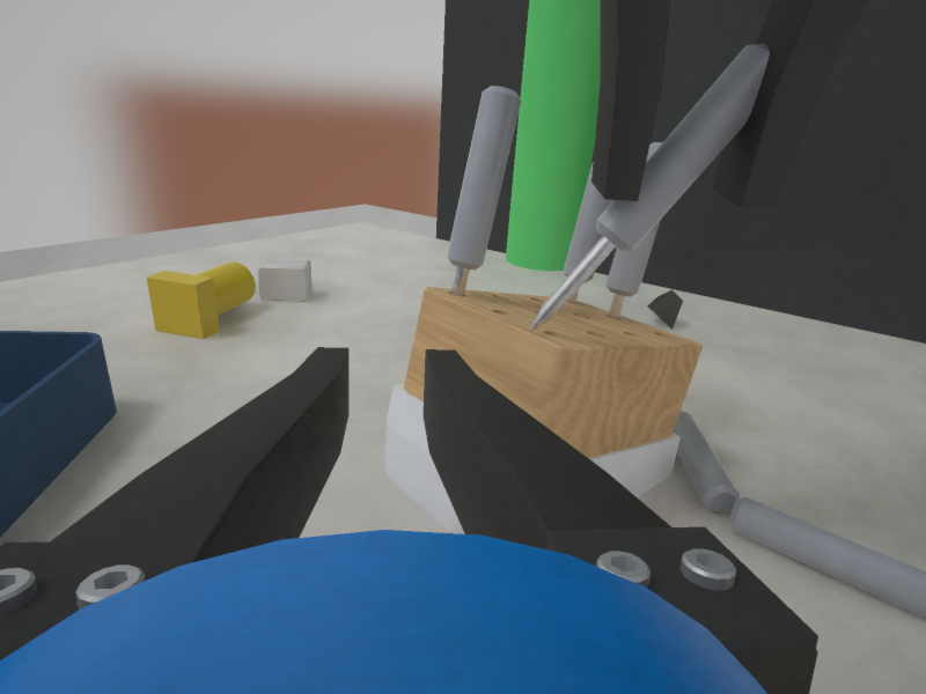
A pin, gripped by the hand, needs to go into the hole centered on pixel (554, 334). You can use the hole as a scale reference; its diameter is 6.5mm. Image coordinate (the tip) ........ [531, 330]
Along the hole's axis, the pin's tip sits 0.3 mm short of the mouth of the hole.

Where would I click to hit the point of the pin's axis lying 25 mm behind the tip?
[590, 263]
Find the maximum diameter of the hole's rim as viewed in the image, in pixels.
22
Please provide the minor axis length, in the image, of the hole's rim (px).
4
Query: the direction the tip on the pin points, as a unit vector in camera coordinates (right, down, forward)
[-0.62, 0.74, 0.26]
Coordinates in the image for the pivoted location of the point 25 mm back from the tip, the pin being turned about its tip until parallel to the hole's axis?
[553, 245]
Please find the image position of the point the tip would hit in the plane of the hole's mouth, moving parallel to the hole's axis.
[531, 331]
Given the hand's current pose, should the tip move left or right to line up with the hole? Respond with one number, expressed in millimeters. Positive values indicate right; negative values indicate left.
7
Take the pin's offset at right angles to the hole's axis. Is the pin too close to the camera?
Yes.
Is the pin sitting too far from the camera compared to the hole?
No
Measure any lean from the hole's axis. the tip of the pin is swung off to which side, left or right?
left
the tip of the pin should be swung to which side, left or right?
right
